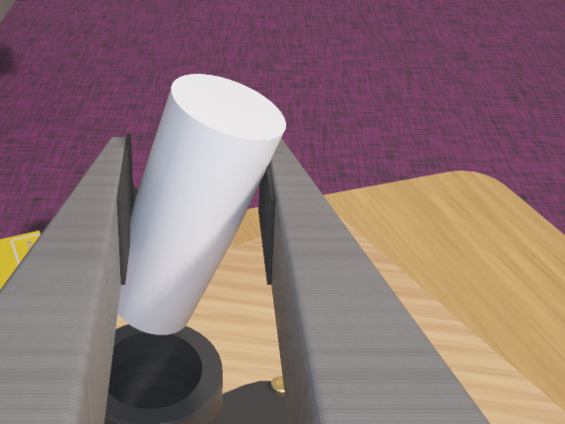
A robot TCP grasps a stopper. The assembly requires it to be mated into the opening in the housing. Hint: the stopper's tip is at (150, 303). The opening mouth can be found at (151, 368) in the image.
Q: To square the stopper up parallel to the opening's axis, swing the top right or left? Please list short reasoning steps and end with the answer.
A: Leading end at (150, 303)
30 mm back along its center line: (211, 150)
If it were straight, that would be at (146, 140)
The difference has a component of 65.0 px right
At about 6.9 px/mm, that's 65.0 / 6.9 = 9.4 mm
Its top leans asin(9.4 / 30) = 18° that way, so its leading end points left
=> left
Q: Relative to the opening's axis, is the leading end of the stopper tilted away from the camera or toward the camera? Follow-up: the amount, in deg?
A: away, 2°
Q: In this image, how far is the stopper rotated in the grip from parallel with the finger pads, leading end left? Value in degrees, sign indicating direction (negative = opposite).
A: 18
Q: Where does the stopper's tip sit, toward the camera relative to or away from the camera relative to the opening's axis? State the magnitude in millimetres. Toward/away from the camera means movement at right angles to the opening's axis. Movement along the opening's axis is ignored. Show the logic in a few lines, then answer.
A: Leading end at (150, 303), opening at (151, 368)
Gap along the axis ≈ 11.5 mm
Pushed straight in, it lands at (152, 357)
Its miss has a component of 10.6 px away from the camera
Scale that way ≈ 4.54 px/mm
Offset = 10.6 / 4.54 = 2.3 mm
=> away, 2.3 mm
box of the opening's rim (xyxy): [100, 332, 202, 408]
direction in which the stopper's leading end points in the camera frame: [-0.32, 0.86, 0.40]
